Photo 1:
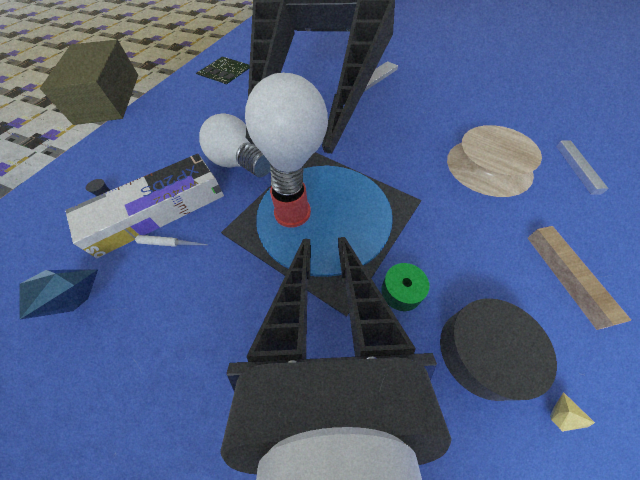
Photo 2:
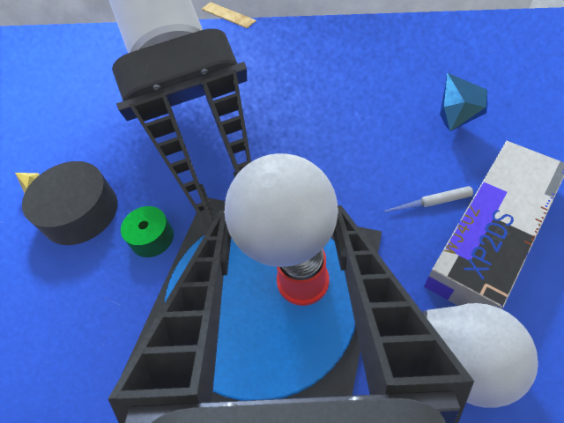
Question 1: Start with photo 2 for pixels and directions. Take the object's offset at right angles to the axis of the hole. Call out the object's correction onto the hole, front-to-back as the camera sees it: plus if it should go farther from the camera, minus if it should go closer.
+1.5 mm
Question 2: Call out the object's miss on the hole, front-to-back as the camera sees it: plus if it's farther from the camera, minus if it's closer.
-1.5 mm
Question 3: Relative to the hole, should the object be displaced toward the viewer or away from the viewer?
Away from the viewer
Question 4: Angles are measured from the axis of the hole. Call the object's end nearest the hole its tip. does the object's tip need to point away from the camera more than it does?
no
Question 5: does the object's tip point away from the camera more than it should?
yes
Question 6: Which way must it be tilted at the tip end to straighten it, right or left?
left
